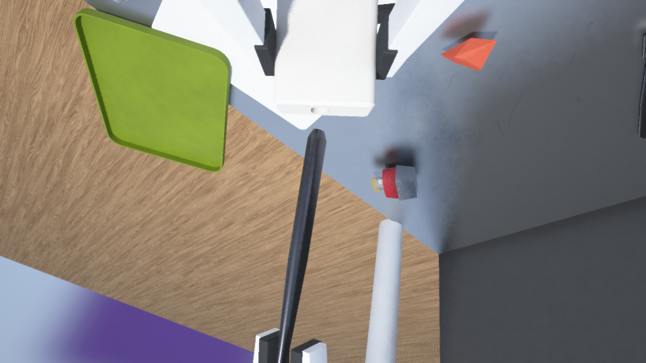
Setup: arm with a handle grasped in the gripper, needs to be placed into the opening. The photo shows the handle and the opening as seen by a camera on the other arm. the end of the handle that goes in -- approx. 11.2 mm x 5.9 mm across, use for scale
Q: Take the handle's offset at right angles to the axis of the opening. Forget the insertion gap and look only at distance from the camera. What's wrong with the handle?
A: Too far from the camera.
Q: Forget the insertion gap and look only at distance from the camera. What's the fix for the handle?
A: Move it toward the camera.
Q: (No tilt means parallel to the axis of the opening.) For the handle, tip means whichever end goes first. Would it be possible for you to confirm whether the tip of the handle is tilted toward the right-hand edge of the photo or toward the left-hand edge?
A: It is tilted toward the right-hand edge.
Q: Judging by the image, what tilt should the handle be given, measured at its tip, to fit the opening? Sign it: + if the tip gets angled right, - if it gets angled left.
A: -7°
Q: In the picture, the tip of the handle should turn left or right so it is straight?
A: left
